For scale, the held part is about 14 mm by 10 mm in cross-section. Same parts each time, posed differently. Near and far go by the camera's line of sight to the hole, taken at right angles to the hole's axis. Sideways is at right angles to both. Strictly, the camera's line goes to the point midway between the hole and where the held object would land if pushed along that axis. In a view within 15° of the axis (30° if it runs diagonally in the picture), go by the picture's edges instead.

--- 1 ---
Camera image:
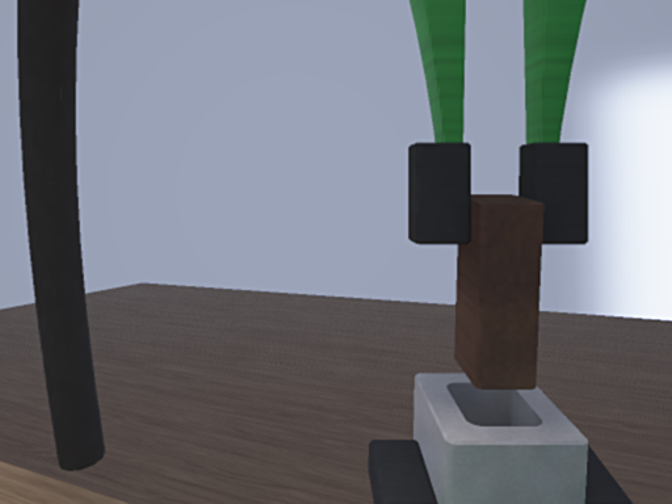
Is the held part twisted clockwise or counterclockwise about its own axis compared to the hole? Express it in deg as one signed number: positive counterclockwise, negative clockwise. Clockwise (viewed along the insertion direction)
0
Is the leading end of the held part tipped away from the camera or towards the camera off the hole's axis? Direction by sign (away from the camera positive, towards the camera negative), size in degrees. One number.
0
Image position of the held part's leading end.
(492, 372)
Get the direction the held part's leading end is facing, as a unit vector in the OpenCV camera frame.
[0.00, 0.99, 0.10]

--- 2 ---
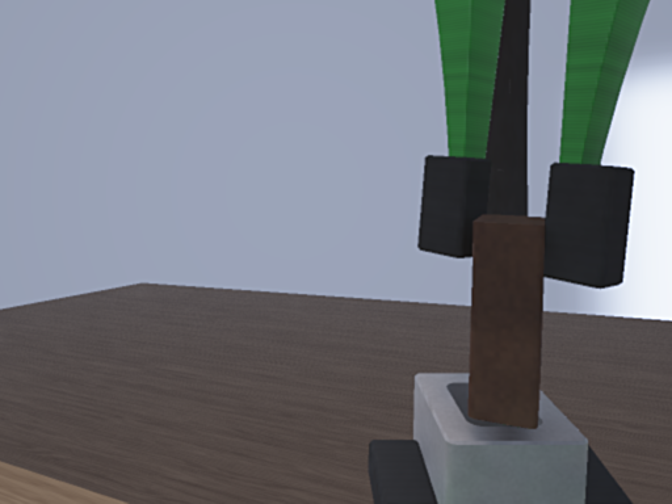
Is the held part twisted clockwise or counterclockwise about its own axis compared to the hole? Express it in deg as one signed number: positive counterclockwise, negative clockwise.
-24
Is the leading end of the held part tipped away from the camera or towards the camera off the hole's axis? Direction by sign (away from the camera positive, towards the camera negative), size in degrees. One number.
-3
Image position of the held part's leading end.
(505, 406)
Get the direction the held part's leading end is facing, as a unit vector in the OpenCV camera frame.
[-0.01, 1.00, 0.05]

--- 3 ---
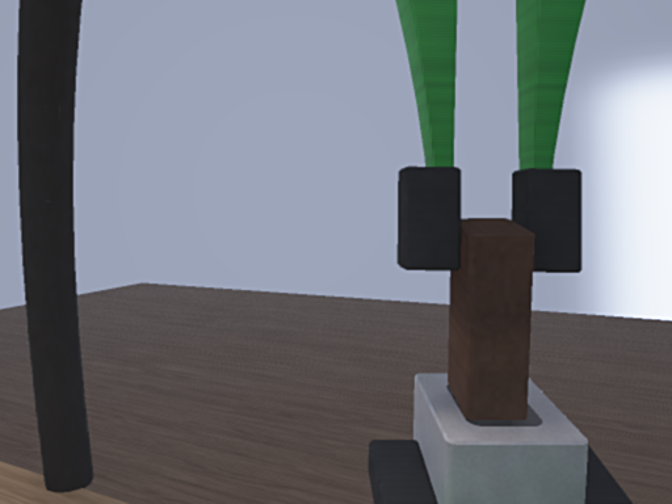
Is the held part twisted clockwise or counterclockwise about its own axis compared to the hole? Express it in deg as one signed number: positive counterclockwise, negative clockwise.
-2
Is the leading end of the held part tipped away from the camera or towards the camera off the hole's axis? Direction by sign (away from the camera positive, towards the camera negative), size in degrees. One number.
2
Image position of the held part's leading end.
(484, 398)
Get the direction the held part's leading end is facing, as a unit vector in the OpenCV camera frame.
[0.02, 0.99, 0.14]

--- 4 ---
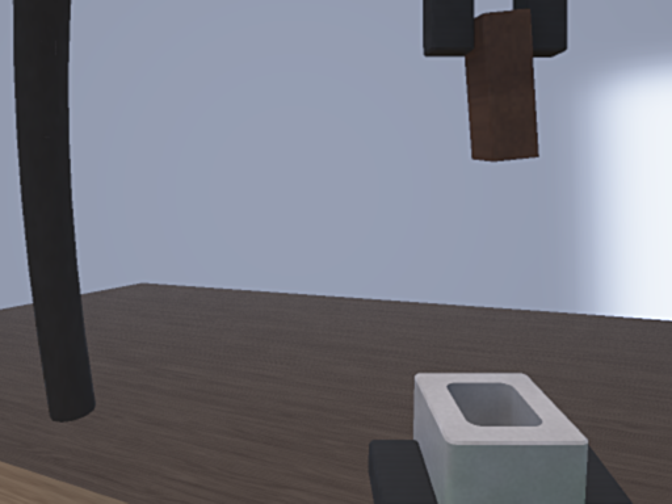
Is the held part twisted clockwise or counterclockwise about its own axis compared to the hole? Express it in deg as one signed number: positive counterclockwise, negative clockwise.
3
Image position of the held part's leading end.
(503, 158)
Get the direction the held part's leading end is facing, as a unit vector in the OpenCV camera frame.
[0.10, 0.99, 0.10]

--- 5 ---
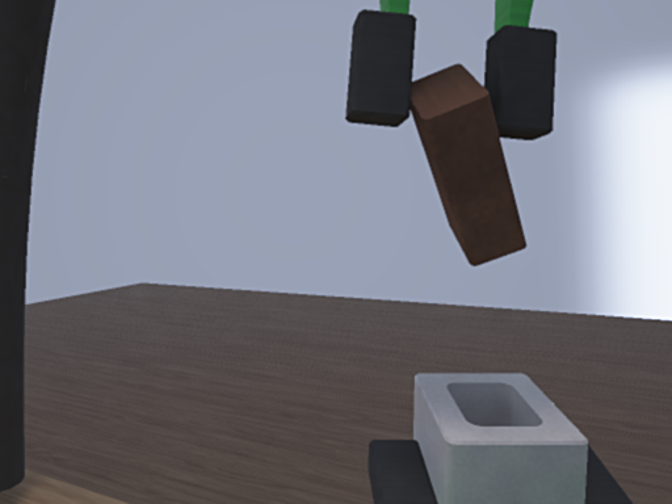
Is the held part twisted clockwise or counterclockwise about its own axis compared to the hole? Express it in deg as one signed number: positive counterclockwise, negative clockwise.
-1
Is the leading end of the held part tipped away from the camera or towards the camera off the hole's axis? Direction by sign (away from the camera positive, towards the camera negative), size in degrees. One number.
32
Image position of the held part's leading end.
(485, 234)
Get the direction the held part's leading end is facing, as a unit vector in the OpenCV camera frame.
[0.38, 0.78, 0.50]

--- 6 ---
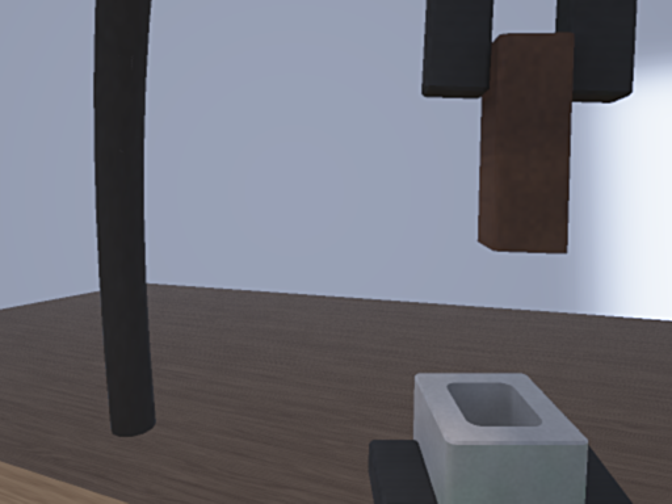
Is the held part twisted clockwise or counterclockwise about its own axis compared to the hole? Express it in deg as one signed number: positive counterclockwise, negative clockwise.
-8
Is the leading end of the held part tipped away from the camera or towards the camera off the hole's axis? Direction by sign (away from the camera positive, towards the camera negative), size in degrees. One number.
-5
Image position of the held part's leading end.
(519, 247)
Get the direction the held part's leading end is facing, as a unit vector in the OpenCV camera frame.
[-0.02, 1.00, 0.02]
